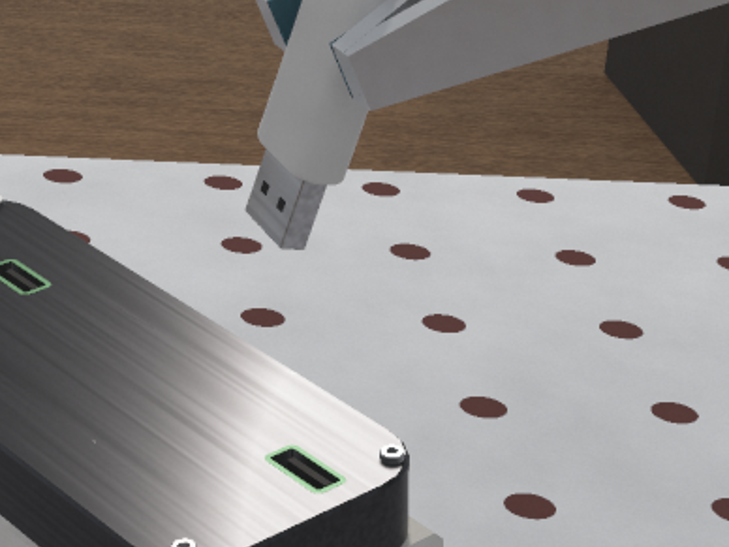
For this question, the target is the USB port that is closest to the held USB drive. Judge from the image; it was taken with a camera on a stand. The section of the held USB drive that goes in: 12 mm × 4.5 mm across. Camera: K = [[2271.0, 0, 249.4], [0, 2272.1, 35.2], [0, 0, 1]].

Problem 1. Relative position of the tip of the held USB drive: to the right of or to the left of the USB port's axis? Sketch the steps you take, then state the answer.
Tip at (273, 230), USB port at (305, 469)
Gap along the axis ≈ 44.5 mm
Pushed straight in, it lands at (276, 484)
Its miss has a component of 28.2 px left
Scale that way ≈ 6.31 px/mm
Offset = 28.2 / 6.31 = 4.5 mm
=> left
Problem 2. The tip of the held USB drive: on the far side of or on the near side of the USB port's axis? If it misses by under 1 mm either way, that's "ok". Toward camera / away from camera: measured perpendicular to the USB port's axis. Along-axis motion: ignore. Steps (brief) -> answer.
Tip at (273, 230), USB port at (305, 469)
Gap along the axis ≈ 44.5 mm
Pushed straight in, it lands at (276, 484)
Its miss has a component of 14.9 px to the near side
Scale that way ≈ 3.48 px/mm
Offset = 14.9 / 3.48 = 4.3 mm
=> near side
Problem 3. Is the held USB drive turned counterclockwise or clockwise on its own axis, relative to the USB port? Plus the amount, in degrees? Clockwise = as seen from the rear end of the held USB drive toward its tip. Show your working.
Across its tip, its midline runs from (261, 229) to (286, 231)
Matched to the USB port, that would run from (262, 231) to (284, 230)
So it's rolled about 11° clockwise
=> 11° clockwise
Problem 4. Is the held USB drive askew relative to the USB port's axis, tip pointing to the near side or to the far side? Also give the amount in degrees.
4° to the near side
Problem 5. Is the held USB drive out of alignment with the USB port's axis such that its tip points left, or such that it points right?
left
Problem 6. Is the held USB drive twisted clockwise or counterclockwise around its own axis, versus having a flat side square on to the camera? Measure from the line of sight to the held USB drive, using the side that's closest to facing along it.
counterclockwise
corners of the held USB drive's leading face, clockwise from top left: (243, 210), (268, 212), (304, 251), (279, 249)
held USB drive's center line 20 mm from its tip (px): (315, 111)
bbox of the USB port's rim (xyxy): [269, 447, 341, 491]
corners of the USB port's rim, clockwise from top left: (269, 457), (292, 447), (341, 480), (318, 491)
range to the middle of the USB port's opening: 36.8 cm
